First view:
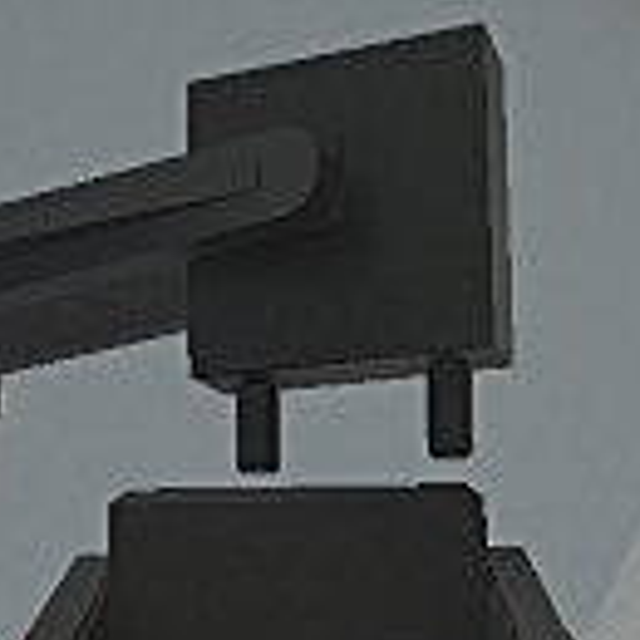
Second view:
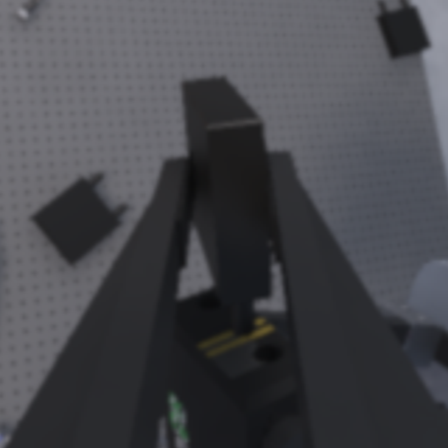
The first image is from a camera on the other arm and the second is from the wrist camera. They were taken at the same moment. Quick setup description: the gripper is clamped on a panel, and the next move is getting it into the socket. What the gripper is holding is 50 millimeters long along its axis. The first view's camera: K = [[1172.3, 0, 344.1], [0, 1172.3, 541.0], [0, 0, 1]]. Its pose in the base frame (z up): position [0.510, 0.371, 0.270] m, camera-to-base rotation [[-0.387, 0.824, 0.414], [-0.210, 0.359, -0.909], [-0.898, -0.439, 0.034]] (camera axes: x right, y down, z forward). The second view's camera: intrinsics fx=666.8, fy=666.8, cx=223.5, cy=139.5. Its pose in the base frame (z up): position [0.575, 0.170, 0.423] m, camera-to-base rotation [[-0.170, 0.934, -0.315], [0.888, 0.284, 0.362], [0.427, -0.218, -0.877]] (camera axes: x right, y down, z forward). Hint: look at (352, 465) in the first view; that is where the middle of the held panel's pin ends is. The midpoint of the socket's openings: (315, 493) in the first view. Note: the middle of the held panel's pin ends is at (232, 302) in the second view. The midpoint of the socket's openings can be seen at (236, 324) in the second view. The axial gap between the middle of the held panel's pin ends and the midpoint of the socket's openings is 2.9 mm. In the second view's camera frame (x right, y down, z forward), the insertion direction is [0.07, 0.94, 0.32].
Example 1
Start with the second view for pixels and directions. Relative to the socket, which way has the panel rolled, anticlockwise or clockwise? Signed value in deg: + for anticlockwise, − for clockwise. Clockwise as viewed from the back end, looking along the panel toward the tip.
-20
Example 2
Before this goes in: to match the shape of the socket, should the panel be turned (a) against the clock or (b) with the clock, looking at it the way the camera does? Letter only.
a
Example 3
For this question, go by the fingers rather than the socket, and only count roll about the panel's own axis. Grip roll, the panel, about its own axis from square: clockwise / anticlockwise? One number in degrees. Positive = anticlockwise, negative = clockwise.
11
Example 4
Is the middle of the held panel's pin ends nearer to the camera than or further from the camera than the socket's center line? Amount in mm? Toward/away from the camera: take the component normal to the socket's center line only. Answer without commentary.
4.9 mm further
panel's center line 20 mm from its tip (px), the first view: (348, 304)
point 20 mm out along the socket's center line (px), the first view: (312, 332)
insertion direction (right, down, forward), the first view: [0.02, 0.99, -0.10]
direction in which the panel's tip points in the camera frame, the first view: [0.02, 0.99, -0.10]
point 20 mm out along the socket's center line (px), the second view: (231, 246)
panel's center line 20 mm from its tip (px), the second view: (226, 225)
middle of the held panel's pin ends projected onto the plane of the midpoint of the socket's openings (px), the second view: (233, 312)
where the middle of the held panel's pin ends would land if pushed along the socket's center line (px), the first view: (352, 490)
